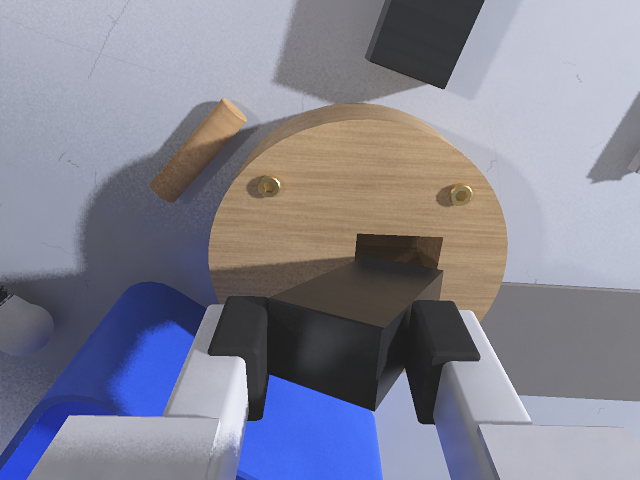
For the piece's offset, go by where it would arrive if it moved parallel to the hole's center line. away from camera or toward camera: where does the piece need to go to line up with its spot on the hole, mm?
toward camera, 3.8 mm
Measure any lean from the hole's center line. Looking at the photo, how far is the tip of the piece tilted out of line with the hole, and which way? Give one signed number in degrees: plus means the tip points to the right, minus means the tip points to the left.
19°
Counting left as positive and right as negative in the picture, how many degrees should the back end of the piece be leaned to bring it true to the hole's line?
-19°
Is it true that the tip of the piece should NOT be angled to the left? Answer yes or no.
no
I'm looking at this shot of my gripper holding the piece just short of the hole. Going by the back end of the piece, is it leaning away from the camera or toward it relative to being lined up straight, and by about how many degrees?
Toward the camera, 26°
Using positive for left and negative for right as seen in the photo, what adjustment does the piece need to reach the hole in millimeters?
-1.1 mm
